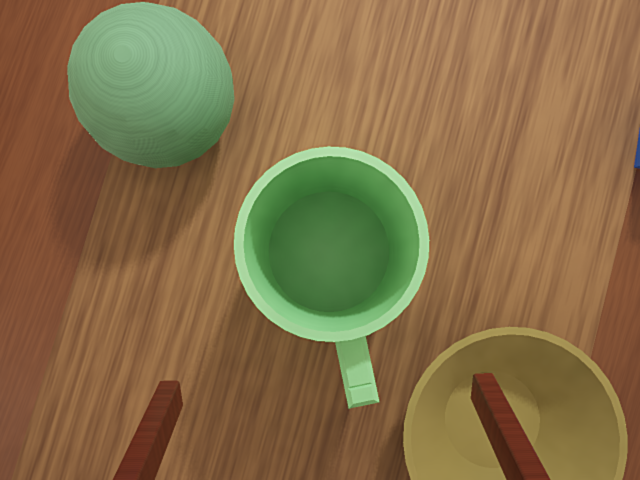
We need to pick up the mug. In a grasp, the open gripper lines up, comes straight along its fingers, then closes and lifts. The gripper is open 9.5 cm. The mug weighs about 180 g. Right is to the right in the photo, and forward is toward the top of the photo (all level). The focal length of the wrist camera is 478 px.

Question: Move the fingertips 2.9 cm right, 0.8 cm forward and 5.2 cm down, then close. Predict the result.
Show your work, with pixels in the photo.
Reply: Open fingertips: (283, 344) and (500, 339)
Their height above the table: 4.5 cm
Way in: clear.
The fingers overlap it by 3.1 cm from their tips.
Width at the pads: 1.7 cm
Once gripped, the pads press on it head-on.
Weight: about 180 g
Center of mass: (332, 262)
The pads can hold that.
Answer: It's held firmly, and lifts cleanly.

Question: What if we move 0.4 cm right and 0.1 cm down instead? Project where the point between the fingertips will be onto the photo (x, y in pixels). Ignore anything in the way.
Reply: (339, 388)

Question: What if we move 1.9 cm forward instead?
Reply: (326, 331)

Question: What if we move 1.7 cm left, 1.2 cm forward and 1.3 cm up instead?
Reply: (271, 360)

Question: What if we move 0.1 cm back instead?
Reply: (326, 392)
